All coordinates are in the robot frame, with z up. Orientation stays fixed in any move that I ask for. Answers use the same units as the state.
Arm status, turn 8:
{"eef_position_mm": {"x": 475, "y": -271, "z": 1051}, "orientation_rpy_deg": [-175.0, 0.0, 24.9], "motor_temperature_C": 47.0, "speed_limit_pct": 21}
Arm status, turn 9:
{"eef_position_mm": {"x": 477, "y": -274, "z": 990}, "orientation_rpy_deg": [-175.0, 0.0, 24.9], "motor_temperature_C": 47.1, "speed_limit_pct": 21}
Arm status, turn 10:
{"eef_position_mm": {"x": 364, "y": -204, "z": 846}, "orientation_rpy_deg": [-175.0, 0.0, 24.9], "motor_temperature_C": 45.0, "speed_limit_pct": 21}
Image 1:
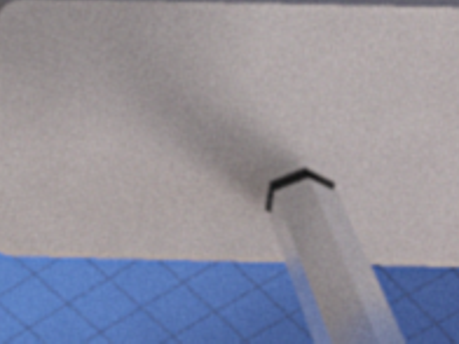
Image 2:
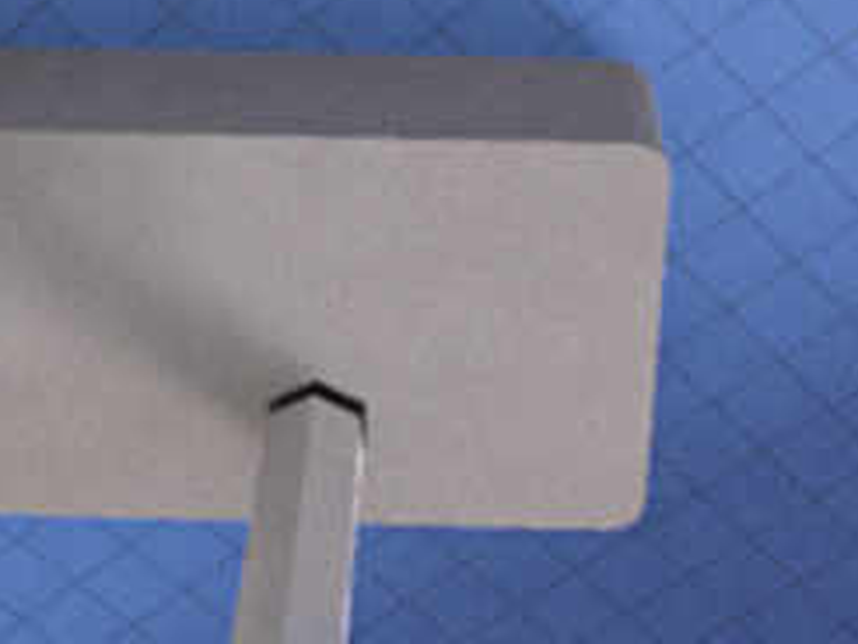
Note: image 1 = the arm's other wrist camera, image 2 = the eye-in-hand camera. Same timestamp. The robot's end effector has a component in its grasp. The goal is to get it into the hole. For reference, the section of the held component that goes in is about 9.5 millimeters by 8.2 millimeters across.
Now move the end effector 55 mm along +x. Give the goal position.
{"x": 419, "y": -204, "z": 846}
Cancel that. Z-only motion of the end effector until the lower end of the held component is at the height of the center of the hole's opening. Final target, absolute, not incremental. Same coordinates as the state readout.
{"x": 364, "y": -204, "z": 845}
